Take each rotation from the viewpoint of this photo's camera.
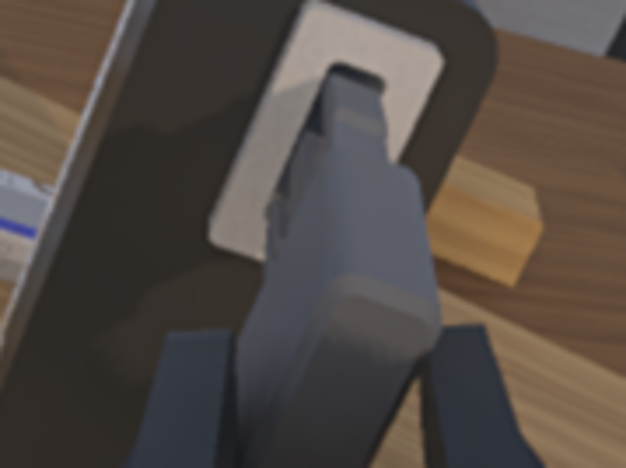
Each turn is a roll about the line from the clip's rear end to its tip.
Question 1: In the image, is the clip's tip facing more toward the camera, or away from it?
Away

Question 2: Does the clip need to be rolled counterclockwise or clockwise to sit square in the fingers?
Counterclockwise

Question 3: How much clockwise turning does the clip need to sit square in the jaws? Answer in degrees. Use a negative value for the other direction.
-24
